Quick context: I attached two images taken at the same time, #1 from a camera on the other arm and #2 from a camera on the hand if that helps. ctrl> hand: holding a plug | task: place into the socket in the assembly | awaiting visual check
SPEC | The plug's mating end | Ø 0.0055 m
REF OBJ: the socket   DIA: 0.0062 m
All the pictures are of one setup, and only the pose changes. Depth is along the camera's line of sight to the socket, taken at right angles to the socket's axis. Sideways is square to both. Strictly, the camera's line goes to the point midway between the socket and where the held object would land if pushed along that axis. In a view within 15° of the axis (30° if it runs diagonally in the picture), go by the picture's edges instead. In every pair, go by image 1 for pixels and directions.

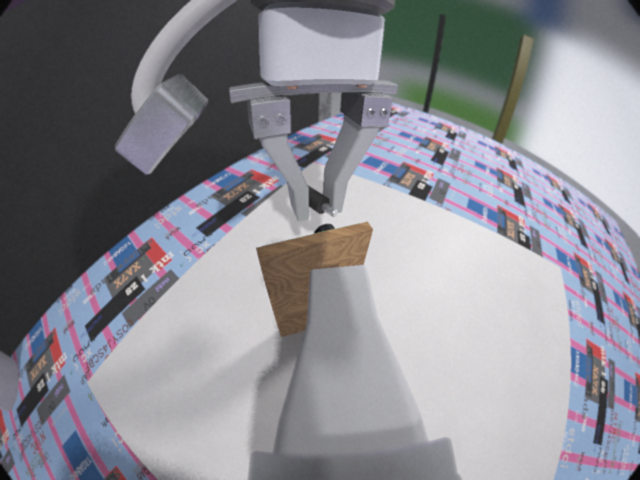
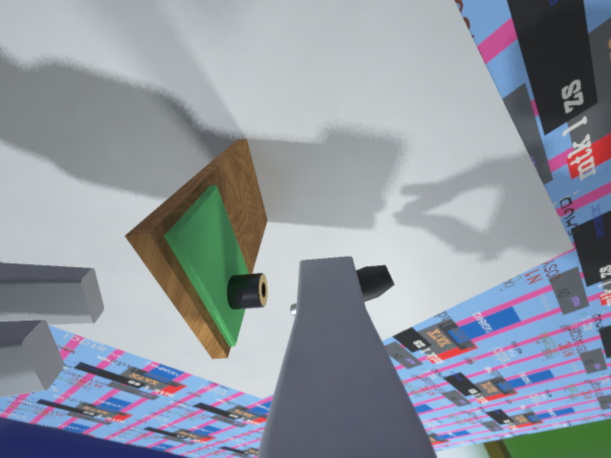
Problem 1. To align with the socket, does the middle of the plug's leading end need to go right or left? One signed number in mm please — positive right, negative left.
-11.4
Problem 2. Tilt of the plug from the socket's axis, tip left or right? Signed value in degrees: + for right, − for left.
20
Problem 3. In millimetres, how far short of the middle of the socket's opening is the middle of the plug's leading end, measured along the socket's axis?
9.8 mm

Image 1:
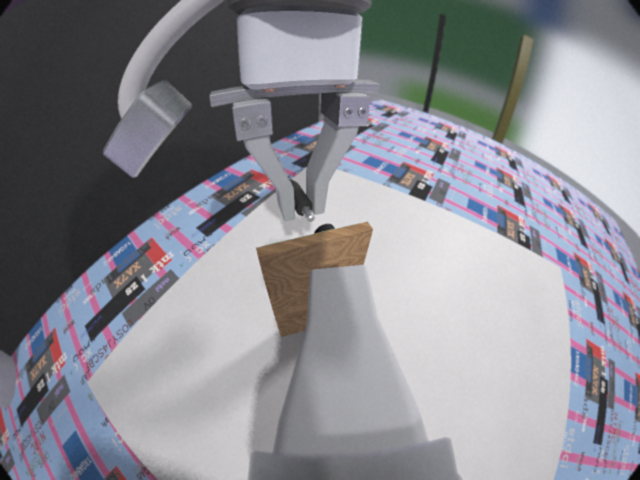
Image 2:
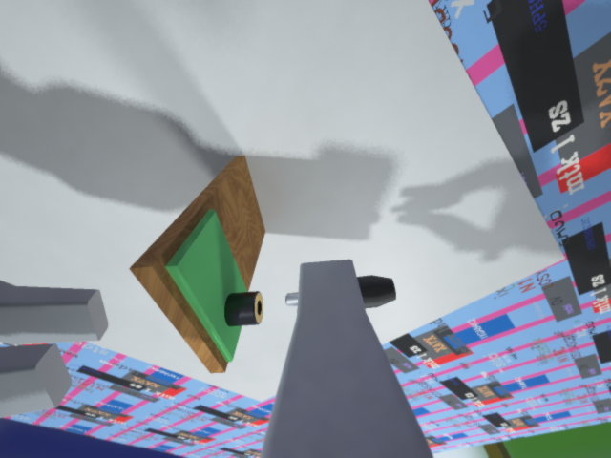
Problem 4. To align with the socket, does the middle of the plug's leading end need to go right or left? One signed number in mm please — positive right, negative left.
3.2
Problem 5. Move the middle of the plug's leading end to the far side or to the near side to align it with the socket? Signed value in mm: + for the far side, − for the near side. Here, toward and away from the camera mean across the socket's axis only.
1.4
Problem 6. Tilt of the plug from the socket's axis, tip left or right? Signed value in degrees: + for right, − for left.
5
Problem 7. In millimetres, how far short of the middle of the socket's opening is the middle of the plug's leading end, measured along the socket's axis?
12.2 mm

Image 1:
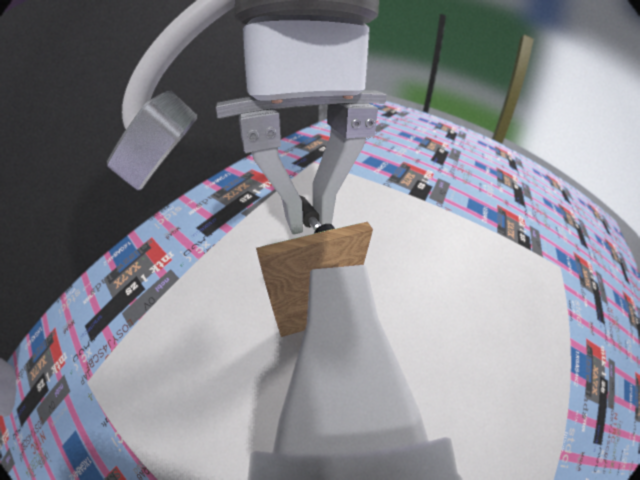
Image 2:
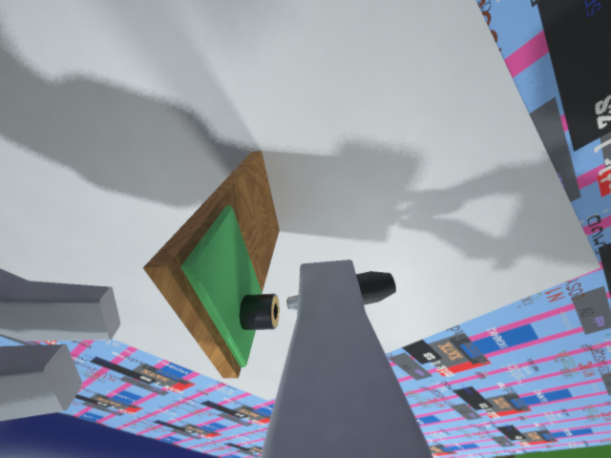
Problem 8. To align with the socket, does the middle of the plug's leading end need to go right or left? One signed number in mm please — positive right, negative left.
2.2
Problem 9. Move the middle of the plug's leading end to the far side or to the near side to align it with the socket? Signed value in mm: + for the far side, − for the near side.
-0.9
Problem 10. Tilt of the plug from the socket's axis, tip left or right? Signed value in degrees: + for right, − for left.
7
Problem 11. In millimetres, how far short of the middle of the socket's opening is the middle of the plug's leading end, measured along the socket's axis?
4.9 mm
